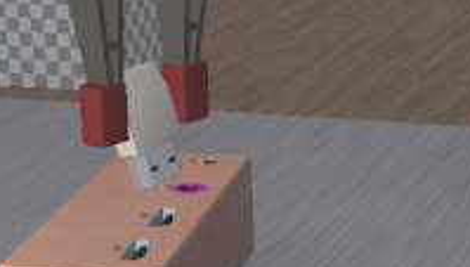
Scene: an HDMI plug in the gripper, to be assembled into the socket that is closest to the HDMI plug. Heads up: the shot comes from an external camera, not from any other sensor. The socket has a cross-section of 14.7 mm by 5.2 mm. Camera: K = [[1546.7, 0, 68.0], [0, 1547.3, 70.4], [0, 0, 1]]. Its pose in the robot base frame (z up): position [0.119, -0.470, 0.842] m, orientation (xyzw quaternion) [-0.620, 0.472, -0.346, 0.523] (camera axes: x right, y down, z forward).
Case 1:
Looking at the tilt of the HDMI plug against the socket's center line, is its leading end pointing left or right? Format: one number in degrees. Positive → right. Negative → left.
14
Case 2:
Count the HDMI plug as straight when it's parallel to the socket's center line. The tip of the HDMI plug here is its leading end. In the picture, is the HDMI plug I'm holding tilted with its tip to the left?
No
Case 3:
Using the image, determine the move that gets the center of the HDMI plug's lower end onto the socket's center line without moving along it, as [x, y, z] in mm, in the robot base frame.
[-0.2, -0.3, 0.0]
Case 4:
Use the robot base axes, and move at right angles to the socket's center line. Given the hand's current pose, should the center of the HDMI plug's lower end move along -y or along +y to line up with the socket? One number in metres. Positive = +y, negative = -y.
-0.0003
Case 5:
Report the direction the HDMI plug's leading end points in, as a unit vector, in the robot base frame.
[0.01, -0.25, -0.97]
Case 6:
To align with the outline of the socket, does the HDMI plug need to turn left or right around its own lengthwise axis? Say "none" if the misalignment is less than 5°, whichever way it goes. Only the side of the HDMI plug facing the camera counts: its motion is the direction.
right
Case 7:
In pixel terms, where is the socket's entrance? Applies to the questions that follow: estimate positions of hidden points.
(165, 217)
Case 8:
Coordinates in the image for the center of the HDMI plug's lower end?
(162, 180)
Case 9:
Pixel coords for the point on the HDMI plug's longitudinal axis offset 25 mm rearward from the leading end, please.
(132, 85)
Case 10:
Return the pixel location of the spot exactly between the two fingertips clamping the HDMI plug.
(147, 130)
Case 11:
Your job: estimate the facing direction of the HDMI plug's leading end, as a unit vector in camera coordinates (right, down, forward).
[0.30, 0.94, 0.14]
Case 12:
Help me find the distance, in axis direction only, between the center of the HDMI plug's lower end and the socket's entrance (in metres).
0.0096 m
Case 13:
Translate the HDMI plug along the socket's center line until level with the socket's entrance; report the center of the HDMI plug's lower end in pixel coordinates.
(164, 217)
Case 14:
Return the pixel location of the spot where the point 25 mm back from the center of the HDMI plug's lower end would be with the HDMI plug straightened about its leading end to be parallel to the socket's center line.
(157, 82)
